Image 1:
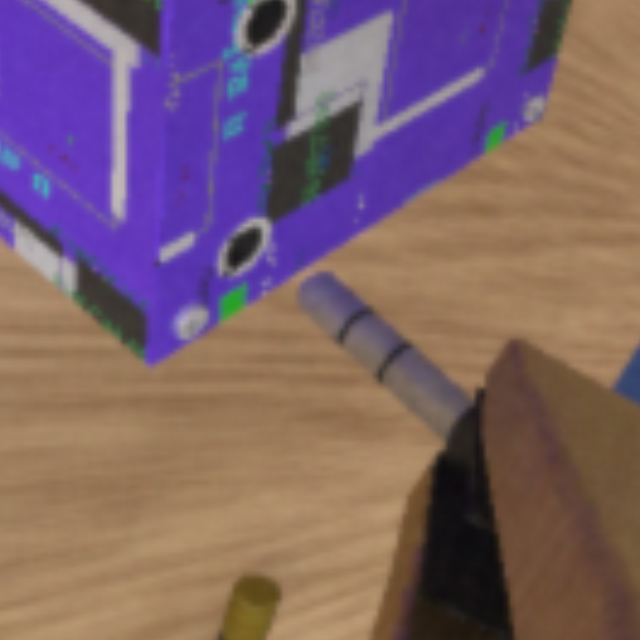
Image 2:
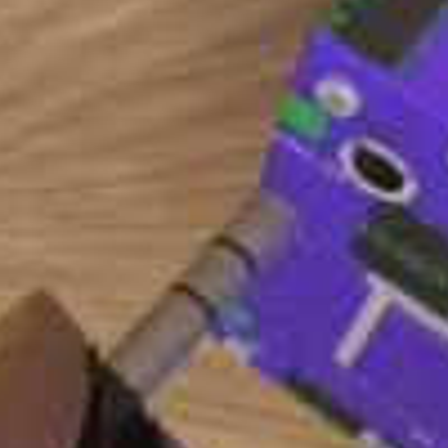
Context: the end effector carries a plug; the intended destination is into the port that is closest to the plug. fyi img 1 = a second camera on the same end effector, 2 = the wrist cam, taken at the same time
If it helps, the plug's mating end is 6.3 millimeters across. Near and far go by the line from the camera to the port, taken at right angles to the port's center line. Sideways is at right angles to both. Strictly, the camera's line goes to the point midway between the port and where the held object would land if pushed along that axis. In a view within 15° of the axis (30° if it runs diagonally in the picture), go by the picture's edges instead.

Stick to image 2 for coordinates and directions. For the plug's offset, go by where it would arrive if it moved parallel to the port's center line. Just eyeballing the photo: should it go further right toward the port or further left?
It should go further right.
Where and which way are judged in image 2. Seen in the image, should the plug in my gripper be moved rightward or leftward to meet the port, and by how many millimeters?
Rightward, 6 mm
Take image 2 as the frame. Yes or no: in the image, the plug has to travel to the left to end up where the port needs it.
No
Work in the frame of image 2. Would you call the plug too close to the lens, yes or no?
No
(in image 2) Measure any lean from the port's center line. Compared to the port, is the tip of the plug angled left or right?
Right.
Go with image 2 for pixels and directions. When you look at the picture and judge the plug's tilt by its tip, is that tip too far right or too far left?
The tip is too far right.
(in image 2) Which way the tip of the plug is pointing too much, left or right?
It points too much to the right.
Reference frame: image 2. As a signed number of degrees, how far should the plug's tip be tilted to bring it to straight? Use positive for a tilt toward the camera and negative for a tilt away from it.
+3°
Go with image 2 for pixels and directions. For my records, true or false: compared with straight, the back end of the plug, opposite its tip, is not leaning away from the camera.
True
